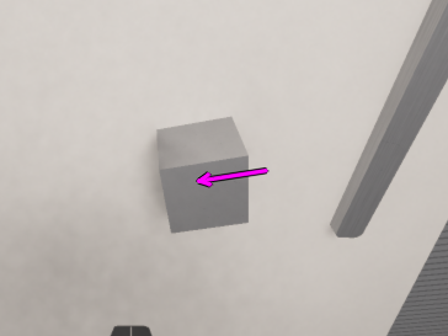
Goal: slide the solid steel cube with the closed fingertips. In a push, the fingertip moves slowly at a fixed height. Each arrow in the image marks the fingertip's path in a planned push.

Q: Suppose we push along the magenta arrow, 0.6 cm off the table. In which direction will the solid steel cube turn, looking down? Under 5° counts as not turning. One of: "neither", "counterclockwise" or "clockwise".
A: clockwise
